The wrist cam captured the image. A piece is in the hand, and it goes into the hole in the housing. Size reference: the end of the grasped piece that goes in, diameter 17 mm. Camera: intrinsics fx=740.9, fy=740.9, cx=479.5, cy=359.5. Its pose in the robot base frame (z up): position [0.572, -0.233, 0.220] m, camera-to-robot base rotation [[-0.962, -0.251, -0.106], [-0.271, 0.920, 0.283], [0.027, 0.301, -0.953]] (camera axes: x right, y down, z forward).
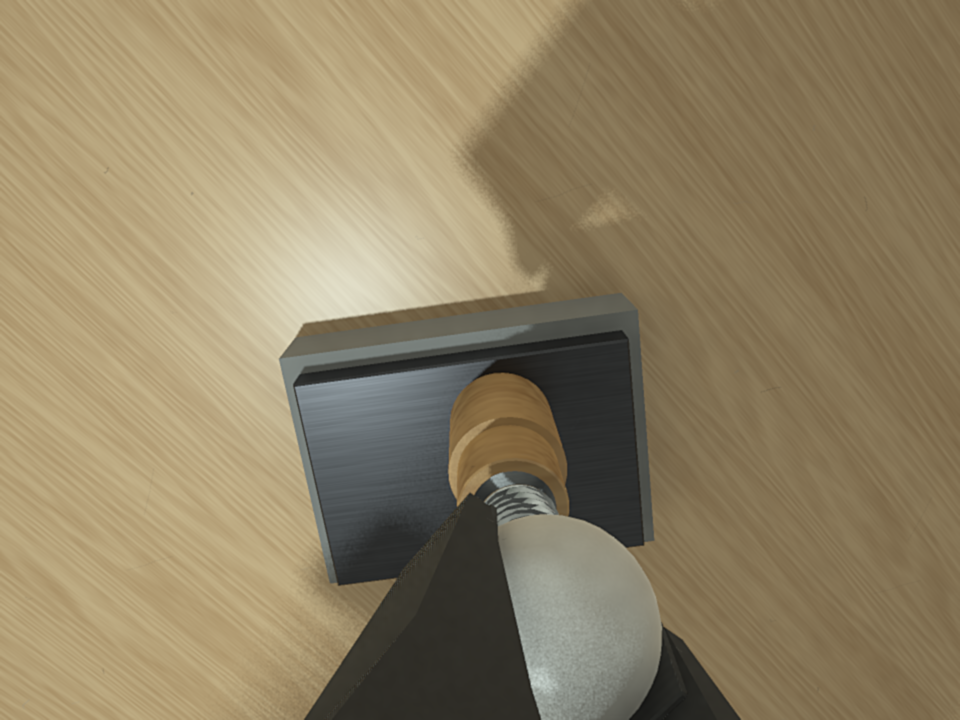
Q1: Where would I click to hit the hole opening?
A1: (513,510)

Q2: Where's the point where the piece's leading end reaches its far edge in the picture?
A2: (521,553)

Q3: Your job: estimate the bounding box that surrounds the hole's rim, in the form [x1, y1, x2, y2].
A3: [470, 471, 556, 548]

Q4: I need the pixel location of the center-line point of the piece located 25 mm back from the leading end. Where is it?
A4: (536,584)

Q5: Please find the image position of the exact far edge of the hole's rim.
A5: (518,547)

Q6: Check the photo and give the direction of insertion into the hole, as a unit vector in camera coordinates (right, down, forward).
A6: [-0.03, -0.30, 0.95]

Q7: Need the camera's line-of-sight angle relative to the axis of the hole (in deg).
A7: 29 degrees

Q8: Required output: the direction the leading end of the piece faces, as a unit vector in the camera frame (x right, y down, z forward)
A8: [-0.09, -0.23, 0.97]

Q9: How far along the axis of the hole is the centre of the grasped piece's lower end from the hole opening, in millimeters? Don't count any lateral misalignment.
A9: 4 mm

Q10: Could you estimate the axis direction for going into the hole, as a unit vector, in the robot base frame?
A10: [0.00, 0.00, -1.00]

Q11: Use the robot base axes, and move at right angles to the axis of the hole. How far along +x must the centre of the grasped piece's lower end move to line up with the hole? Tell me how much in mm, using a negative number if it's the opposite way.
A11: 0

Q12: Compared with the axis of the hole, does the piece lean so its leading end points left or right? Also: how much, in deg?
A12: left, 4 degrees

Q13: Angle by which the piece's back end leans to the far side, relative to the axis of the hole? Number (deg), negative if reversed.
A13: -4
